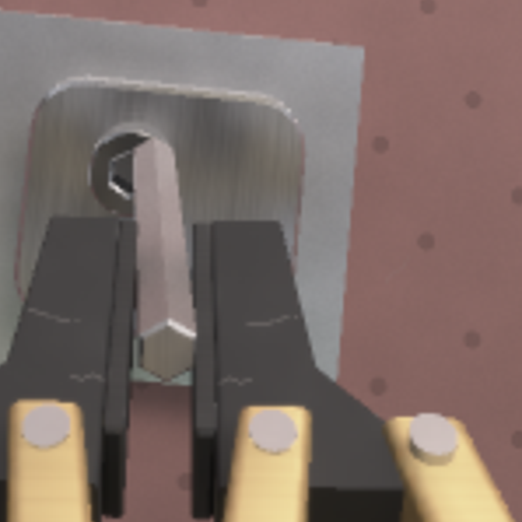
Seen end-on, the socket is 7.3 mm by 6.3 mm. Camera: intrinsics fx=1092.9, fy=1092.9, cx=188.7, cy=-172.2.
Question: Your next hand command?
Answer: Tilt the grasped bit's tail end 3° left and 10° up in the image, pivoting on its tip. Twist it 4° clockwise, as seen from its tail end. Shift the grasped bit 4.2 mm left and 6.7 mm down in the image. Then guide it straight in.
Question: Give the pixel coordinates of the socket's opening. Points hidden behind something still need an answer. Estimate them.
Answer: (130,174)
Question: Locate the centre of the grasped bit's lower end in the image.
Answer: (153,158)
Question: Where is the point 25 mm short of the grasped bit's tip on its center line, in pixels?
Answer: (158,229)
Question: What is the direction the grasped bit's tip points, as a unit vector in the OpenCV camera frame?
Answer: [-0.06, -0.07, 1.00]
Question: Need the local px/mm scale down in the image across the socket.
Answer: 5.9
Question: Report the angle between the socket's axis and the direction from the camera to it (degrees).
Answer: 12
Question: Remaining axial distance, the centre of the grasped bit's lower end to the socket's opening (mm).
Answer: Can't tell exactly from nearly end-on: roughly 16 to 37 mm. A look from the side would settle it.
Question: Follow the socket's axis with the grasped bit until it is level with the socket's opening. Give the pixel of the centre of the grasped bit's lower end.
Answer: (155,134)
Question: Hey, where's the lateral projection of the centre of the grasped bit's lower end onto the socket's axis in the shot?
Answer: (125,203)
